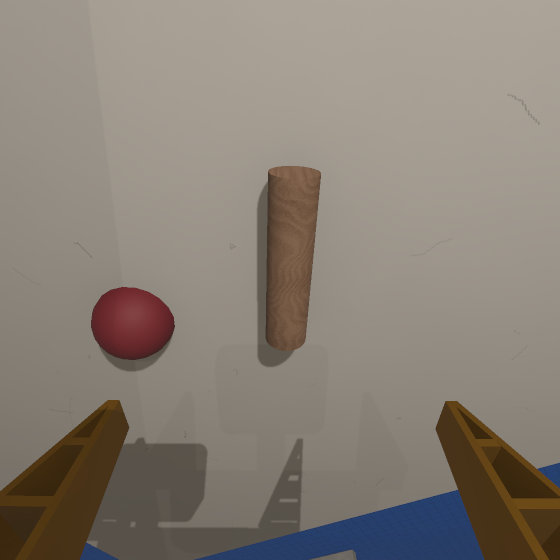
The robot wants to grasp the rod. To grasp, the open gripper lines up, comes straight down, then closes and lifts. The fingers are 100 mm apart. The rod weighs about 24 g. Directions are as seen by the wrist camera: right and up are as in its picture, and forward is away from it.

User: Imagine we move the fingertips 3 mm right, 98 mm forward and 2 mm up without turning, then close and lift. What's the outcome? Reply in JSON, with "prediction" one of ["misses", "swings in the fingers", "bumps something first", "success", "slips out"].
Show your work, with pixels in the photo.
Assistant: Open fingertips: [202, 347] and [368, 348]
Their height above the table: 9 mm
Way in: clear.
Between the pads: nothing. They close 4 mm to the side of it.
Answer: {"prediction": "misses"}
